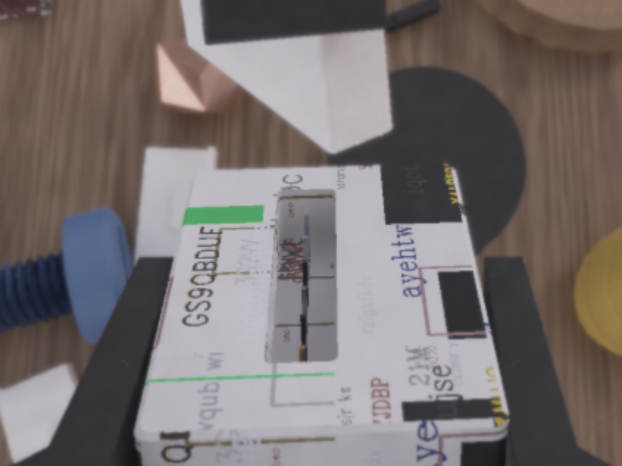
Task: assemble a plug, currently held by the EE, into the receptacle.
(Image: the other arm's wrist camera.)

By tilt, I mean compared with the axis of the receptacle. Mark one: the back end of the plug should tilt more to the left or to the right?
right
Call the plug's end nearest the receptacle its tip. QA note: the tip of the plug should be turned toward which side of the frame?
Left
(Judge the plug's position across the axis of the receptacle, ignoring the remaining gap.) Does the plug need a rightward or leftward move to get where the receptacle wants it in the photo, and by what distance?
Rightward, 2 mm
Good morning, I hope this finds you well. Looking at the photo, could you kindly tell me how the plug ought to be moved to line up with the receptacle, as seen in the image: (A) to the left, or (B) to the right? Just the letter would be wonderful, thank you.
B
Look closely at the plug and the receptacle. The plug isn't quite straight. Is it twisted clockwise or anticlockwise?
anticlockwise
